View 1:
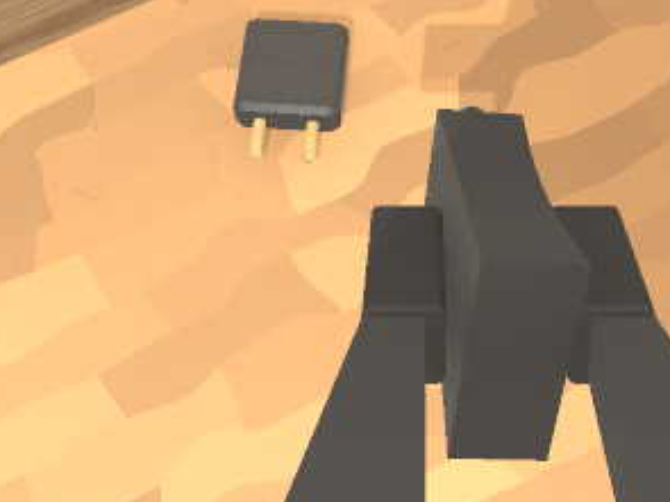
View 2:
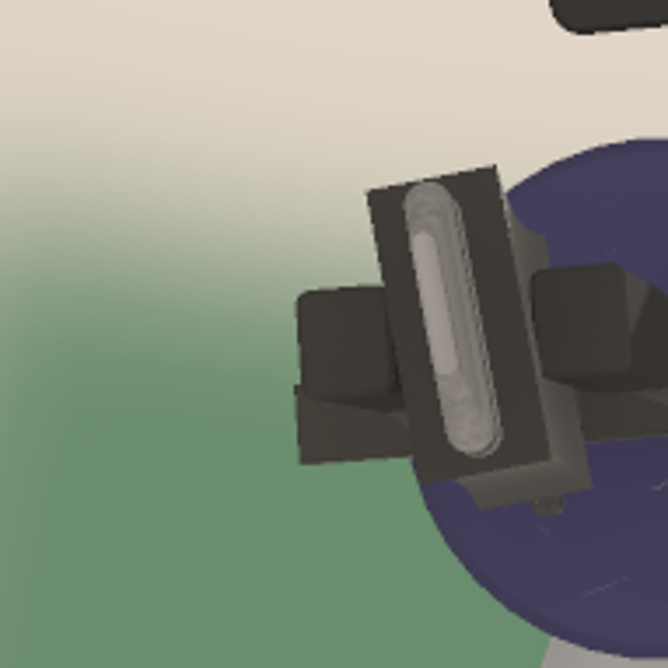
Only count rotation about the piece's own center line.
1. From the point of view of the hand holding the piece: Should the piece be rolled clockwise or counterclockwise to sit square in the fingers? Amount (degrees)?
7° counterclockwise
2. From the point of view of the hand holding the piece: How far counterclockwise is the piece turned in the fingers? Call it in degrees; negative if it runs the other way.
-7
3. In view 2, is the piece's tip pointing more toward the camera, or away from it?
toward
